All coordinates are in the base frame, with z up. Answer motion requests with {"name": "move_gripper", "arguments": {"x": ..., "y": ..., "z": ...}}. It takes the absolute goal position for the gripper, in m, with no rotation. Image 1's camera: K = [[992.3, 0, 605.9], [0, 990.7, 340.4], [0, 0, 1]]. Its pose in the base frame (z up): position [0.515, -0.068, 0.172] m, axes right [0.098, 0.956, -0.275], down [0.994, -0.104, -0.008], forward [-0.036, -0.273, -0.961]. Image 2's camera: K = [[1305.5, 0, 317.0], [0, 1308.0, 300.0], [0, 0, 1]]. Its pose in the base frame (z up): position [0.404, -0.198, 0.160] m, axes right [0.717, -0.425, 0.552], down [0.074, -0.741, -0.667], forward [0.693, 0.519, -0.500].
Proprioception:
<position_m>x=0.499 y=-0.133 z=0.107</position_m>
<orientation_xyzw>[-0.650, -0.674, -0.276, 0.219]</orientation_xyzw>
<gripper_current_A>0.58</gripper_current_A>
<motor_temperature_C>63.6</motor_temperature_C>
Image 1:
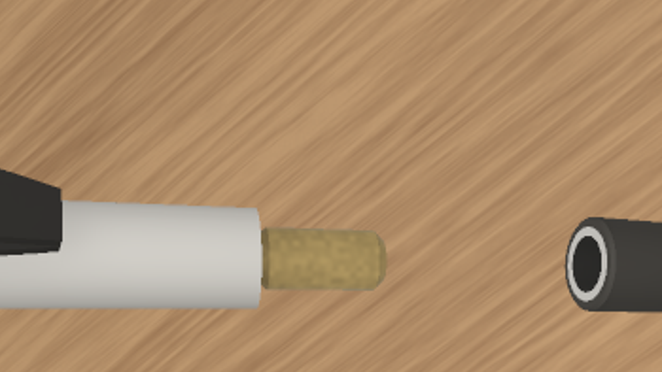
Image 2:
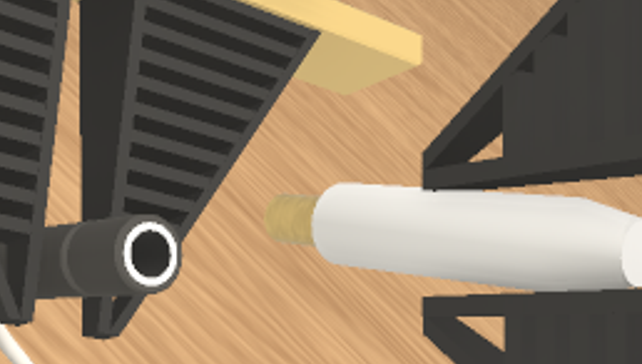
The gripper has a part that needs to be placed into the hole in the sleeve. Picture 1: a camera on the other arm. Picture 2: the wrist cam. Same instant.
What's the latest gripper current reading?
0.58 A
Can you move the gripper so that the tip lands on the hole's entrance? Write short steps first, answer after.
Now at x=0.499 y=-0.133 z=0.107
Move by x=0.000 y=0.014 z=-0.020
x: 0.499 + 0.000 = 0.499
y: -0.133 + 0.014 = -0.119
z: 0.107 - 0.020 = 0.087
Answer: {"name": "move_gripper", "arguments": {"x": 0.499, "y": -0.119, "z": 0.087}}
